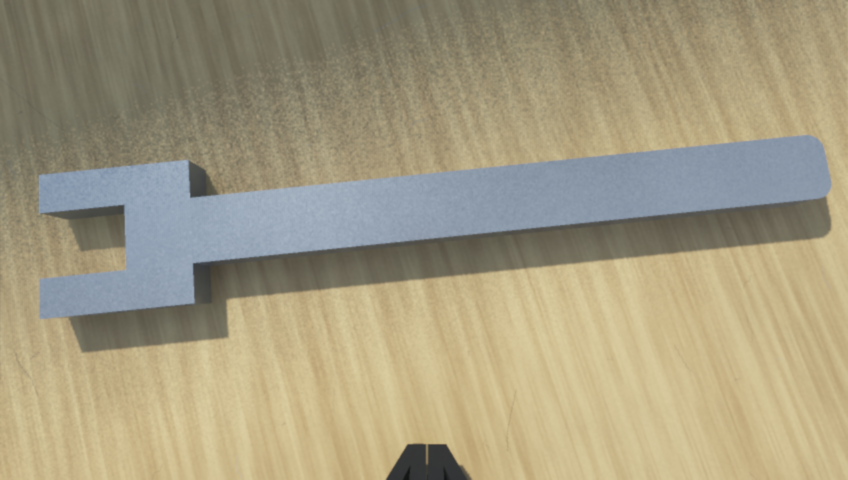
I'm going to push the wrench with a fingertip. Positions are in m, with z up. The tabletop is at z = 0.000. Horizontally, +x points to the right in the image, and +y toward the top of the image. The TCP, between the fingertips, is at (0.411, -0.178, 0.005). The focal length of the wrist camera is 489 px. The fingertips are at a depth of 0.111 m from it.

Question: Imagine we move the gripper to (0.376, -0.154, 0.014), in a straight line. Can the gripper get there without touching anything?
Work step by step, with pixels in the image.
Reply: Path of the gripper's tip: (426, 475) to (263, 372)
Height above the table: 0.005 m to 0.014 m
Nothing is in the way.
Answer: Yes

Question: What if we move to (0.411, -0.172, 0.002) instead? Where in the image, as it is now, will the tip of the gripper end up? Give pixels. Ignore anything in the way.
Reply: (426, 441)
